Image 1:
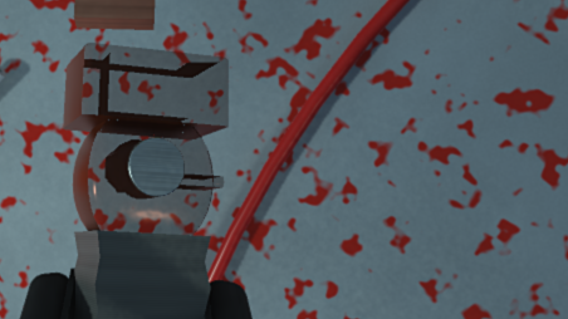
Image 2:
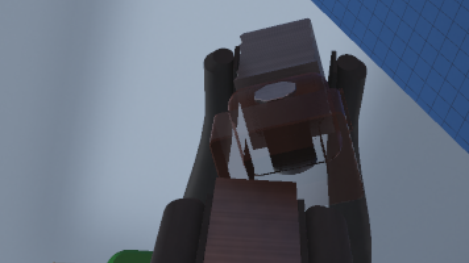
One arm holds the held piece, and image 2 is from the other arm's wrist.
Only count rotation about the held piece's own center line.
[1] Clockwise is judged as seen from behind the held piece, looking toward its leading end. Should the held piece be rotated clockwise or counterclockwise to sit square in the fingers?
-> Counterclockwise

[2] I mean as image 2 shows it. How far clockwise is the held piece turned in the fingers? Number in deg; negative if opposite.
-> -17
